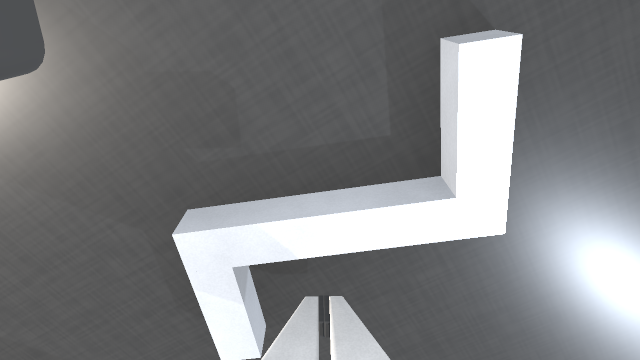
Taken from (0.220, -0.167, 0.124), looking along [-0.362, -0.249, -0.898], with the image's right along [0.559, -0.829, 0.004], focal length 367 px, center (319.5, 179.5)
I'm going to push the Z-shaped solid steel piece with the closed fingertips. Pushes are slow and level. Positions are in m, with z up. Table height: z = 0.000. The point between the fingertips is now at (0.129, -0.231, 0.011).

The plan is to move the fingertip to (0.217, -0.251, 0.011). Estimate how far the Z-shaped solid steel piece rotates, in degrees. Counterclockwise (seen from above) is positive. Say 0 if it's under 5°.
15
